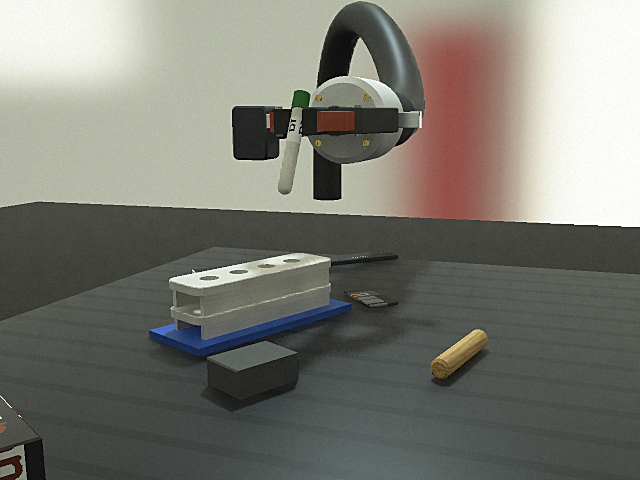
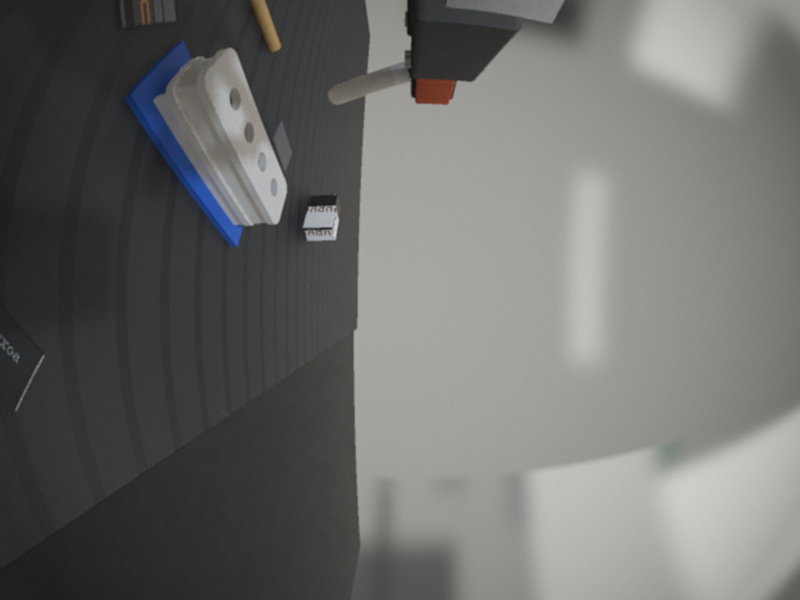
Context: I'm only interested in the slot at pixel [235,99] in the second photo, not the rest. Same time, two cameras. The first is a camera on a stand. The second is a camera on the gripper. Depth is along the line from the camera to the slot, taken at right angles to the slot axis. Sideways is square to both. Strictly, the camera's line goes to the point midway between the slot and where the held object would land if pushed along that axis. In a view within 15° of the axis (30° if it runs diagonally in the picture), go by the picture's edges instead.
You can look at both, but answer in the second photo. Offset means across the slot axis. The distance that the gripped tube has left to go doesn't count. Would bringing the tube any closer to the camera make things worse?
No

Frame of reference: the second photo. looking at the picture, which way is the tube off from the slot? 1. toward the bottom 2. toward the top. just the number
1

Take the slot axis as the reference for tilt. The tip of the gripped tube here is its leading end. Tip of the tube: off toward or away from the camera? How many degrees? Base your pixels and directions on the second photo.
Away, 21°

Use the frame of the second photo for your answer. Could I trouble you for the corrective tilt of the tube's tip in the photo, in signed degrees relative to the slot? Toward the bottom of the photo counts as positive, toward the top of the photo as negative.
-16°
